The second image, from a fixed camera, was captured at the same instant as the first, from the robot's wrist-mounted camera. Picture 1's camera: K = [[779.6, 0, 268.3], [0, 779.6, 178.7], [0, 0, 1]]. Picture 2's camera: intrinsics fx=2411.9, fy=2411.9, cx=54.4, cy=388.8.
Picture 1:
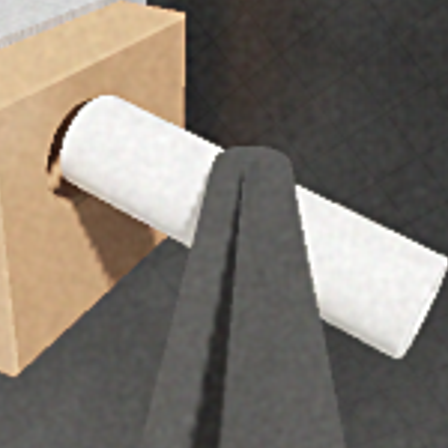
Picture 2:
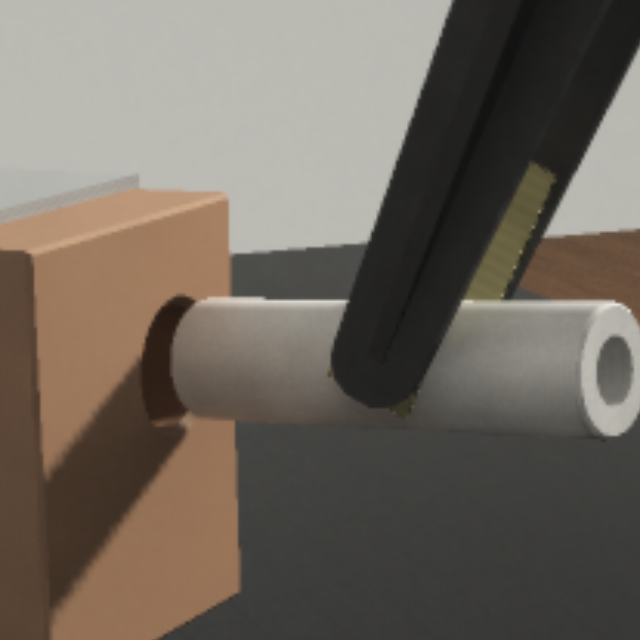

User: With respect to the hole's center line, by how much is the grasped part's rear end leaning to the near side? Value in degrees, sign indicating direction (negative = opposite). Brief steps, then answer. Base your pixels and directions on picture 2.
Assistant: If it were straight, the grasped part would be seen about 61° from end-on
It's seen about 51° from end-on
Its rear end leans 61 - 51 = 10° to the near side, so its tip points to the far side
Answer: 10

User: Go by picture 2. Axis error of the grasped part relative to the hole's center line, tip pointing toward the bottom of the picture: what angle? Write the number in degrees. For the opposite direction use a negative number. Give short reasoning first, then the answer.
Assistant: Tip at [209, 359]
50 mm back along its center line: [438, 366]
If it were straight, that would be at [461, 380]
The difference has a component of 12.6 px toward the top of the picture
At about 5.83 px/mm, that's 12.6 / 5.83 = 2.2 mm
Its rear end leans asin(2.2 / 50) = 3° that way, so its tip points toward the bottom of the picture
Answer: 3

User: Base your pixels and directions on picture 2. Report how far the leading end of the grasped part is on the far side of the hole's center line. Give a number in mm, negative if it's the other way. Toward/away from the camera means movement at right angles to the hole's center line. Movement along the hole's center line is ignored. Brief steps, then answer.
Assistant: Picture 2: tip at [209, 359], hole at [177, 366]
Picture 1: tip at [93, 139], hole at [82, 154]
Let g be the gap along the axis, d the offset away from picture 2's camera, and s the offset downward in picture 2
s ≈ -1.8 mm
In picture 2 it looks 5.8 mm out along the axis: 0.87 g + 0.5 d = 5.8
In picture 1 it looks -4.0 mm across the axis (down is positive): -0.95 d - 0.32 s = -4.0
Solving: g = 3.9 mm, d = 4.8 mm
Answer: 4.8
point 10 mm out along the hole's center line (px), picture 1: [117, 164]
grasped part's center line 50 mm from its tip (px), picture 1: [278, 234]
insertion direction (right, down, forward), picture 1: [-0.91, -0.25, 0.33]
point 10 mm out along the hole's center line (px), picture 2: [225, 370]
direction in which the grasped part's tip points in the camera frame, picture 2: [-0.73, -0.03, 0.68]
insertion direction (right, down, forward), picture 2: [-0.84, -0.08, 0.54]
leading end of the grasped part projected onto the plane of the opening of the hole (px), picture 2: [191, 357]
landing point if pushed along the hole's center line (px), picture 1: [79, 135]
